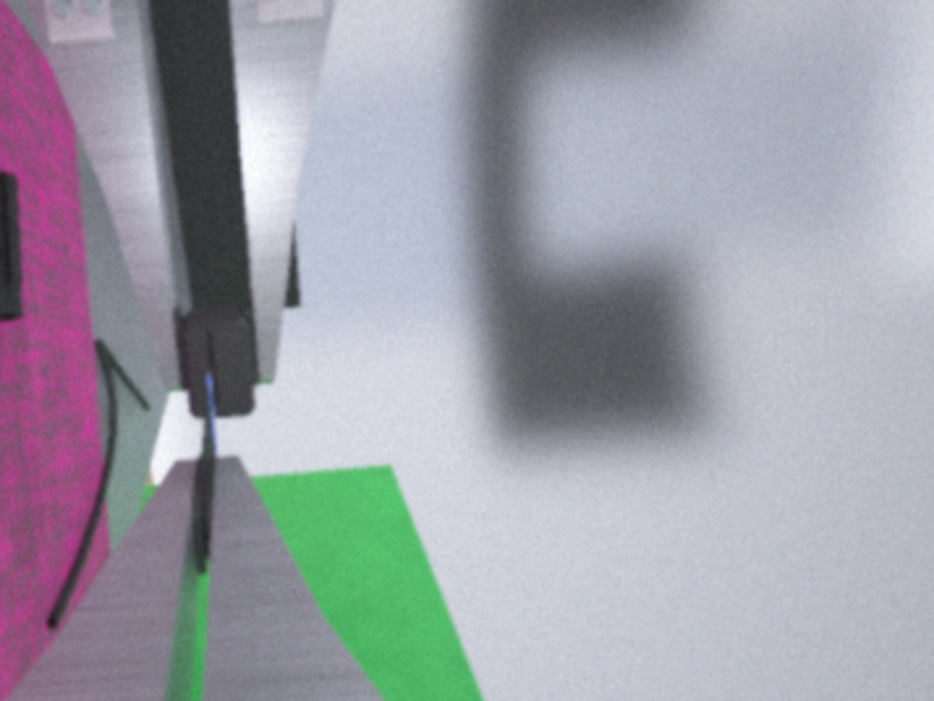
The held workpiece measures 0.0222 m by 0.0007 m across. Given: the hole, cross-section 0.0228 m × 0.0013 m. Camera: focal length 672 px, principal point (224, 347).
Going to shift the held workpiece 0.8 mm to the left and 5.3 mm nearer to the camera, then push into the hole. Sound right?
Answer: Yes. It's already straight, so go ahead.
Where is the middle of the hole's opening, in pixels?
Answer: (212, 368)
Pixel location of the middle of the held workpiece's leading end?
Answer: (212, 410)
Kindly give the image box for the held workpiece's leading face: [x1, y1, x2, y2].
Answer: [207, 372, 217, 447]
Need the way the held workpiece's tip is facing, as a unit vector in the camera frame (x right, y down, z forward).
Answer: [0.00, -0.27, 0.96]
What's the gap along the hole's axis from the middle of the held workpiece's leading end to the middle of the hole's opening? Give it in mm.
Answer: Hard to tell at this size: probably 16 to 37 mm. A closer look would settle it.
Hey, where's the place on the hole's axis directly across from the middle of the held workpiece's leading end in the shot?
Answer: (210, 392)
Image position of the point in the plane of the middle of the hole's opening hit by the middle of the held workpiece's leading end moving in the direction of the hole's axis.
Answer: (214, 385)
